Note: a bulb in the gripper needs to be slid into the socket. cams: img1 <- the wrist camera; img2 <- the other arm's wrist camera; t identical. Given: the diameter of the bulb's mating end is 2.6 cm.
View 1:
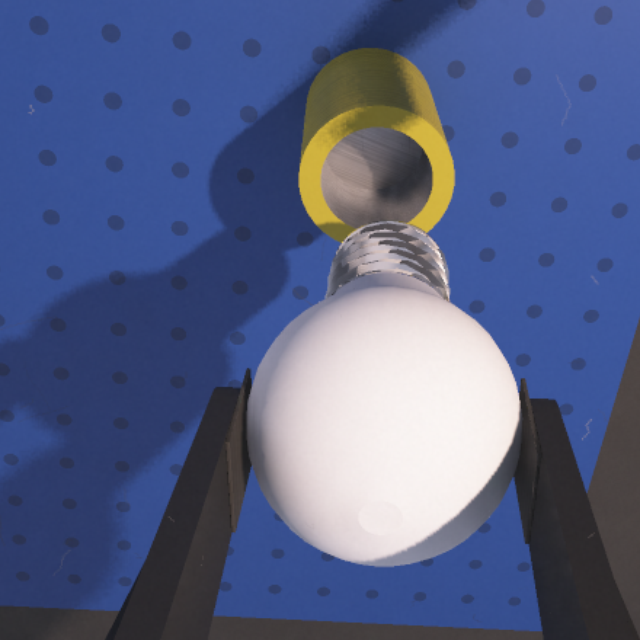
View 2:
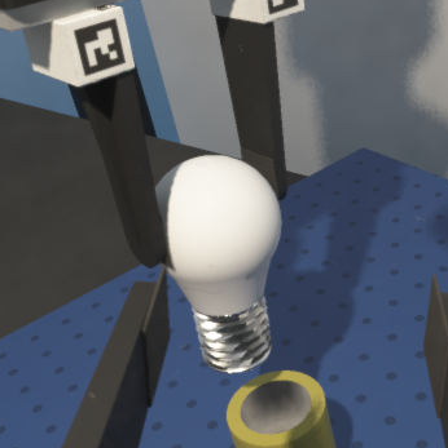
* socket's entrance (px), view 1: [376, 181]
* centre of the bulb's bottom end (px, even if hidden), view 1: [389, 270]
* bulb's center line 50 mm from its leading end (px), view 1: [384, 406]
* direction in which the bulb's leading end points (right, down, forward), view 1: [0.03, -0.45, 0.89]
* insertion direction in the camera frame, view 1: [-0.04, -0.47, 0.88]
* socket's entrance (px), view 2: [275, 406]
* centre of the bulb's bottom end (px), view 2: [237, 351]
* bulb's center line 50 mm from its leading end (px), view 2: [215, 233]
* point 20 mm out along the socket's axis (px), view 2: [264, 365]
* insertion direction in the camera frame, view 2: [0.18, 0.87, 0.46]
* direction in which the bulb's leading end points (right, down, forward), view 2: [0.12, 0.89, 0.44]
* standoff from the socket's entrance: 21.0 mm
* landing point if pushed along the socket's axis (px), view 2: [249, 394]
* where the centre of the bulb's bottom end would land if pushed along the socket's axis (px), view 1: [384, 229]

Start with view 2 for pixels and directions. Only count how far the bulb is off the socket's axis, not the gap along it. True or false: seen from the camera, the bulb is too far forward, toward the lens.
False

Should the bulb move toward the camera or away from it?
toward

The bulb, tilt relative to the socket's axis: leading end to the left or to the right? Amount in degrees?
left, 4 deg

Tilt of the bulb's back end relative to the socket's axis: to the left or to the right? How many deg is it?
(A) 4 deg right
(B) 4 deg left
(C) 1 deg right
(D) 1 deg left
A

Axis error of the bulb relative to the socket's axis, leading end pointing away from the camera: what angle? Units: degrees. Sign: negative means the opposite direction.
-1

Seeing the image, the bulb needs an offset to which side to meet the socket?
The right

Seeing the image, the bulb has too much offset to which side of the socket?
The left

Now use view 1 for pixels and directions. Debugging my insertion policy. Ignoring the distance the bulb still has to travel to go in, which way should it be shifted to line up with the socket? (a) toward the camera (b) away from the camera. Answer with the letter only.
a

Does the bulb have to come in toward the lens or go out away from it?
in

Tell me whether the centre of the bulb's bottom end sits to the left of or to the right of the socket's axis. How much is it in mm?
right, 0.6 mm

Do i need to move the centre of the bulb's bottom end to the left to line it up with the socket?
yes
